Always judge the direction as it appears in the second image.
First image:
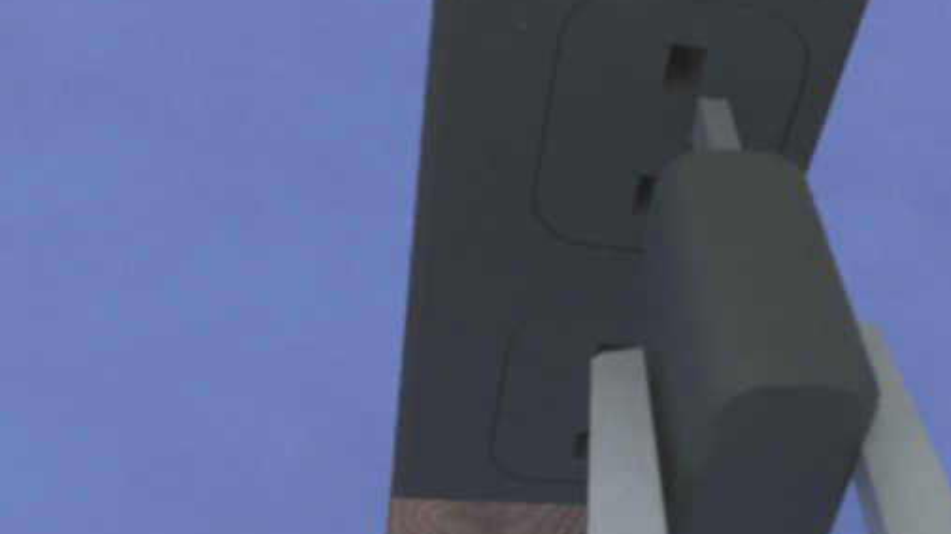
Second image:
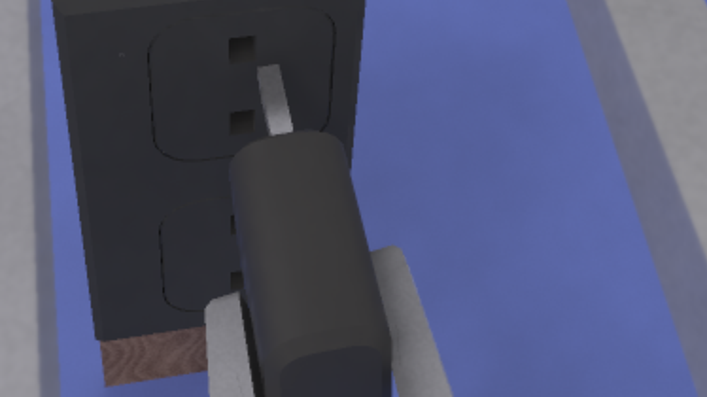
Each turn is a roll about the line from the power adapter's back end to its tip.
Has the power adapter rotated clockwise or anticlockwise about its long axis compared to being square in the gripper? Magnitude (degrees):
13 degrees clockwise
